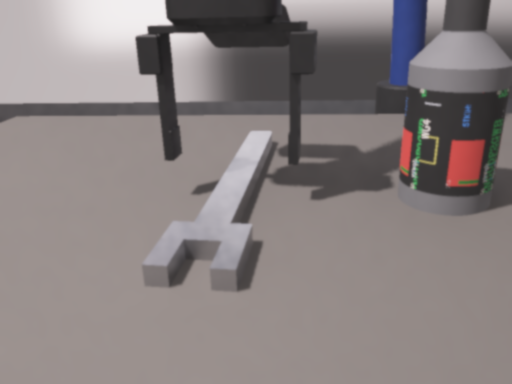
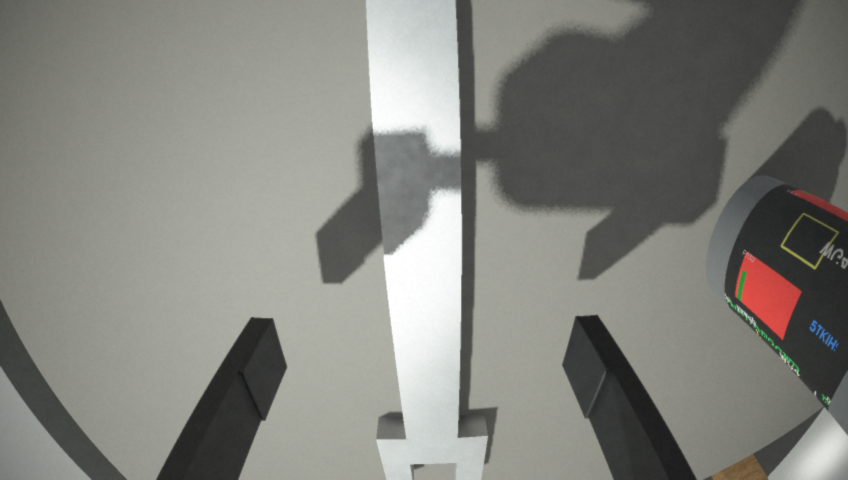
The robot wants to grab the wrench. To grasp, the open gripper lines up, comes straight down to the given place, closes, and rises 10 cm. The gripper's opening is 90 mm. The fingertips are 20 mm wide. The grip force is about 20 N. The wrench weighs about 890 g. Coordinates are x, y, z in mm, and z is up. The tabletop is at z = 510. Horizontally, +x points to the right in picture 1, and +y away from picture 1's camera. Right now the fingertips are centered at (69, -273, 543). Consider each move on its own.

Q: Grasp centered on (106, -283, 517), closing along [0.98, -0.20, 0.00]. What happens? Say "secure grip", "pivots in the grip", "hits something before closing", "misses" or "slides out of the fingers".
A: hits something before closing

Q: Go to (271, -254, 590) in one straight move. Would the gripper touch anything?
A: Yes

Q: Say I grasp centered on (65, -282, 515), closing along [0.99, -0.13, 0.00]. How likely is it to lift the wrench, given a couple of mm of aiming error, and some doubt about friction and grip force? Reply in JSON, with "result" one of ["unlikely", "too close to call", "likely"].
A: {"result": "likely"}

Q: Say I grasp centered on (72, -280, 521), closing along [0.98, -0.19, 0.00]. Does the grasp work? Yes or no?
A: Yes

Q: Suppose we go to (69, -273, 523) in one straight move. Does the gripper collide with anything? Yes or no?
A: No

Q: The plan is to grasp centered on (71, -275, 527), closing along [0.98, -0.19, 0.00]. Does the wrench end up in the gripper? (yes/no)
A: no

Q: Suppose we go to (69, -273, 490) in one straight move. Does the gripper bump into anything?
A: Yes.

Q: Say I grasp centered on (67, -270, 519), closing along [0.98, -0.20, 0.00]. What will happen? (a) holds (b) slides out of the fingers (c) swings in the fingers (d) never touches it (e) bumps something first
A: a

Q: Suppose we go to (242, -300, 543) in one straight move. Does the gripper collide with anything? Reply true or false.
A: true

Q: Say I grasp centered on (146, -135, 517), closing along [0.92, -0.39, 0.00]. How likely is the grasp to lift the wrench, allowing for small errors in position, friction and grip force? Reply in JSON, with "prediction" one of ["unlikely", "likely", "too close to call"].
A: {"prediction": "unlikely"}

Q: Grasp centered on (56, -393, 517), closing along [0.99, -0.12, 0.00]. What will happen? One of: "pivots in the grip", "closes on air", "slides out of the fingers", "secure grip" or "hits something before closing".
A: pivots in the grip

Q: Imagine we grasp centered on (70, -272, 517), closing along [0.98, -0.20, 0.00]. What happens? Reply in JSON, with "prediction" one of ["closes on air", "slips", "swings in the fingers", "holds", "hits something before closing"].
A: {"prediction": "holds"}
